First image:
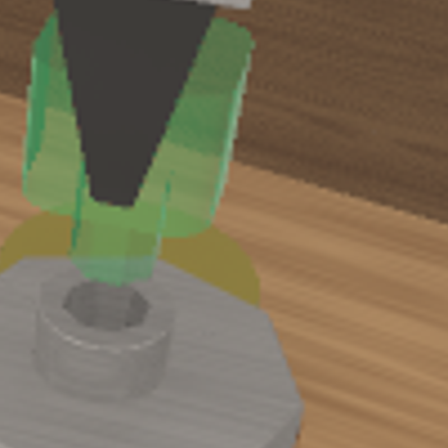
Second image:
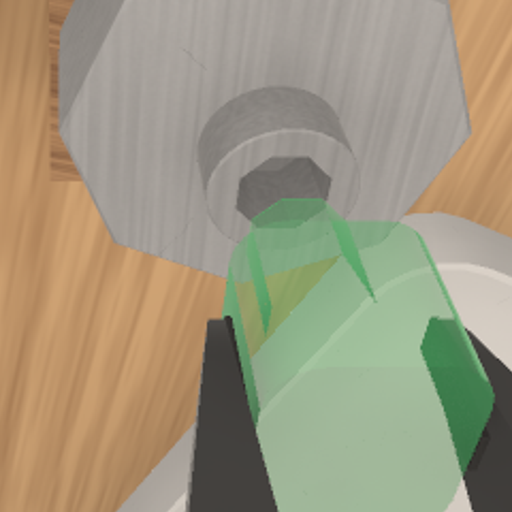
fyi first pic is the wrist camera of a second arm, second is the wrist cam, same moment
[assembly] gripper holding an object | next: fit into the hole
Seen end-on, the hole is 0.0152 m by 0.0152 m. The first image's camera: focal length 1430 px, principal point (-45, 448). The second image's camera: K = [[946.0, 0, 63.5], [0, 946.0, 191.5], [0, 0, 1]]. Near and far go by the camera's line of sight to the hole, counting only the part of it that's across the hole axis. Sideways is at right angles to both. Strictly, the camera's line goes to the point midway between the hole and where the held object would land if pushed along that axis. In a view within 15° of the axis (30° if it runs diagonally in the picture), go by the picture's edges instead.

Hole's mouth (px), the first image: (107, 304)
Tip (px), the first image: (113, 260)
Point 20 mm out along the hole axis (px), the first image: (119, 214)
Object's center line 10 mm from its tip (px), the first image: (120, 214)
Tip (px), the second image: (294, 233)
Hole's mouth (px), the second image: (283, 193)
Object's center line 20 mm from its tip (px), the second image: (321, 324)
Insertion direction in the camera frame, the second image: [0.00, -0.62, 0.79]
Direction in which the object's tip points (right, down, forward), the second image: [0.00, -0.62, 0.79]
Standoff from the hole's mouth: 10 mm
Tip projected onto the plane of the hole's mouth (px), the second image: (283, 193)
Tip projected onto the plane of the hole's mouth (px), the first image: (107, 304)
